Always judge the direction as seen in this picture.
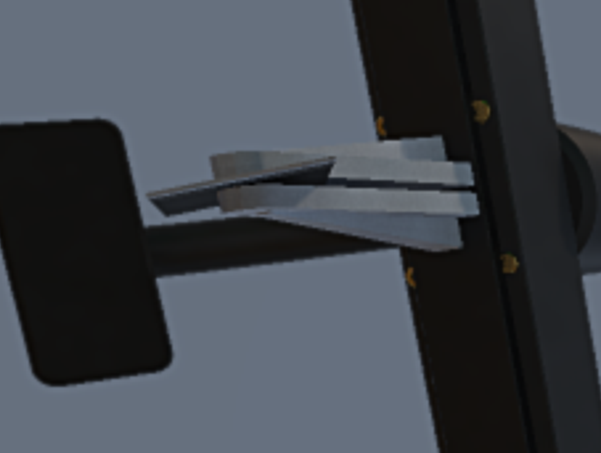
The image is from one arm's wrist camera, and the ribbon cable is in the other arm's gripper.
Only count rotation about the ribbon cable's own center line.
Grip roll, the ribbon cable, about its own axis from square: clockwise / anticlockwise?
anticlockwise
